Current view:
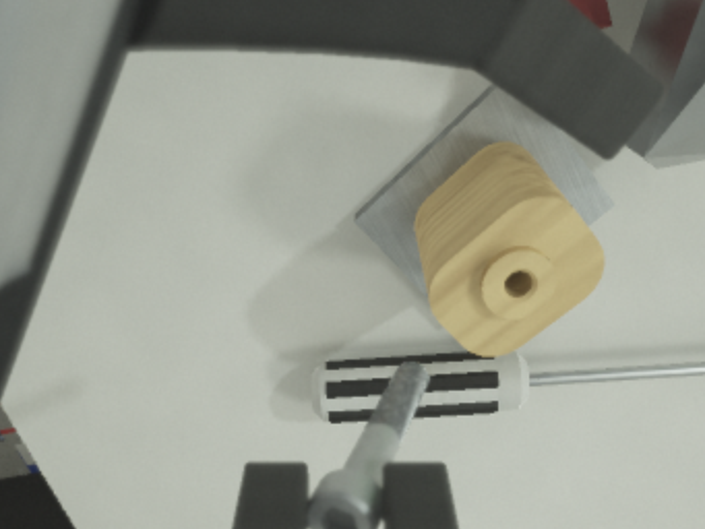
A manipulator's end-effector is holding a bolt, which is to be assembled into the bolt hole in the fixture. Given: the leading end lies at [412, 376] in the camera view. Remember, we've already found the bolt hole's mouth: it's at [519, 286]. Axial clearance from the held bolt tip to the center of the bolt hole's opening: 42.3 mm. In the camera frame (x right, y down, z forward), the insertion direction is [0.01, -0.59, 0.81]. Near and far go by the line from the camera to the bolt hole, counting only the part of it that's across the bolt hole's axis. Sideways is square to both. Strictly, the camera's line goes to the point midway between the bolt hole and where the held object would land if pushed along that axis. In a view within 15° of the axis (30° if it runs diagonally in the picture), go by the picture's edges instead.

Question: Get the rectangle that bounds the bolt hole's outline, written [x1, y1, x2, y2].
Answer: [504, 272, 533, 299]
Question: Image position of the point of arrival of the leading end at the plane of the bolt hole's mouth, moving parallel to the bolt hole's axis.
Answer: [399, 276]
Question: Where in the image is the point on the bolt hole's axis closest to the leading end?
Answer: [566, 387]
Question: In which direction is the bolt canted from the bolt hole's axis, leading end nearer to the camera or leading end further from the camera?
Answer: Further
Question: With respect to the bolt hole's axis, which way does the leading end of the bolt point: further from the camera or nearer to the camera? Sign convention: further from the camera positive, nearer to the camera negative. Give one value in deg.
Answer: 9.4
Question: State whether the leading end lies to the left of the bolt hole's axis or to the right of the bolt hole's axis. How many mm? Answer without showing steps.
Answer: 24.0 mm left
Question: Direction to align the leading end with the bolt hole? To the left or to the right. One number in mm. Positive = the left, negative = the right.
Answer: -24.0
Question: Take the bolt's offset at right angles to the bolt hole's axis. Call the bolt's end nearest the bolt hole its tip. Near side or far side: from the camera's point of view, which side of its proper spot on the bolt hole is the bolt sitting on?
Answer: Near side
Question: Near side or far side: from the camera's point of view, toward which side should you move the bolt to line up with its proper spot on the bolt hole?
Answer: Far side
